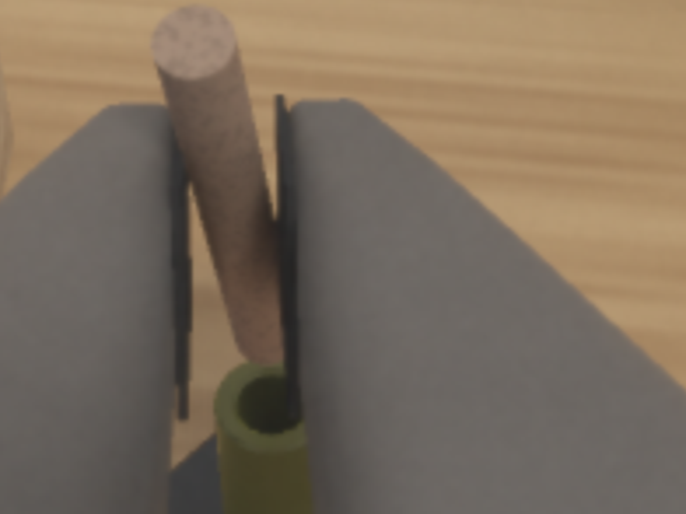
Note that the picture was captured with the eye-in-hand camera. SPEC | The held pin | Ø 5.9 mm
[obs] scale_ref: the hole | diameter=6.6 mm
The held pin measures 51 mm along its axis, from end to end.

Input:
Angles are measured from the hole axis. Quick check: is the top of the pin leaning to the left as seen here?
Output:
Yes.
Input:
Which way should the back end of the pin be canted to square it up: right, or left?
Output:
It should be canted right.
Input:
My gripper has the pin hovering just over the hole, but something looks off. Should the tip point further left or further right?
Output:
Further left.
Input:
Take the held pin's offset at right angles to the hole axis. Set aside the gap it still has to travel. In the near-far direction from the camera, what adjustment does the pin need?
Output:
Move it nearer the camera.
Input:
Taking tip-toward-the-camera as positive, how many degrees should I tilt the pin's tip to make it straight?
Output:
14 degrees
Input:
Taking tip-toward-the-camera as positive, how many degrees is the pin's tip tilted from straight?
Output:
-14 degrees
